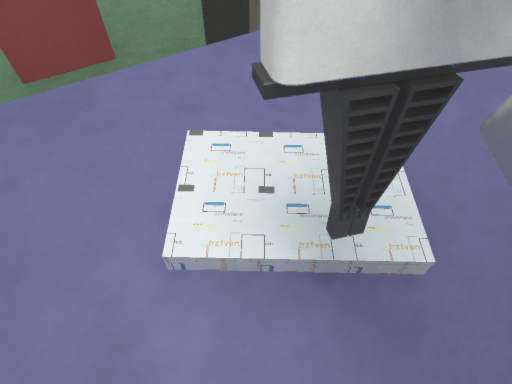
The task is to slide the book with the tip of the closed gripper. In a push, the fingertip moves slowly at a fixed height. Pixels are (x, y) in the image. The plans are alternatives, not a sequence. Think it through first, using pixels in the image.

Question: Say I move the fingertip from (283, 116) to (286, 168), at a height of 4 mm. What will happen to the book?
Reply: Center of mass: (292, 194)
Looking along the push, its line passes 3 mm right of the center of mass.
That leaves almost no lever to turn it.
Answer: It slides along with almost no turn.

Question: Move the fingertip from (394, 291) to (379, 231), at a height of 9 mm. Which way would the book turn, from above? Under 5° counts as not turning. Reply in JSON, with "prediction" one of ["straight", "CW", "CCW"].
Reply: Center of mass: (292, 194)
Looking along the push, its line passes 77 mm right of the center of mass.
Pushing on the right turns it counterclockwise.
Answer: {"prediction": "CCW"}

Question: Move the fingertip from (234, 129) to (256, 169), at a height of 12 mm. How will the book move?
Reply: Center of mass: (292, 194)
Looking along the push, its line passes 20 mm right of the center of mass.
Pushing on the right turns it counterclockwise.
Answer: It slides, and turns counterclockwise by about 10° (seen from above).

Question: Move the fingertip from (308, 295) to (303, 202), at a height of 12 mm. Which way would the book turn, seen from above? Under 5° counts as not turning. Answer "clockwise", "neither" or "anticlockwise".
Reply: Center of mass: (292, 194)
Looking along the push, its line passes 11 mm right of the center of mass.
Pushing on the right turns it counterclockwise.
Answer: anticlockwise

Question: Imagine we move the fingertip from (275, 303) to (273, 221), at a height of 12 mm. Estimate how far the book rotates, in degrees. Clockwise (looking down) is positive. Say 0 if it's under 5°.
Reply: Center of mass: (292, 194)
Looking along the push, its line passes 19 mm left of the center of mass.
Pushing on the left turns it clockwise.
Answer: 6

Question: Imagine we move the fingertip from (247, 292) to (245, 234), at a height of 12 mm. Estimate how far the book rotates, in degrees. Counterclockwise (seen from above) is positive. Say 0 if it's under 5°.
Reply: Center of mass: (292, 194)
Looking along the push, its line passes 46 mm left of the center of mass.
Pushing on the left turns it clockwise.
Answer: -11

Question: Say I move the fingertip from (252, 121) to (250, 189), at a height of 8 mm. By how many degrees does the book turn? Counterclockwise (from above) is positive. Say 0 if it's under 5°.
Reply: Center of mass: (292, 194)
Looking along the push, its line passes 41 mm right of the center of mass.
Pushing on the right turns it counterclockwise.
Answer: 23

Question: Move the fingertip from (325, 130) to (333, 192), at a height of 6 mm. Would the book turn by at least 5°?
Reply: Center of mass: (292, 194)
Looking along the push, its line passes 41 mm left of the center of mass.
Pushing on the left turns it clockwise.
Answer: Yes.
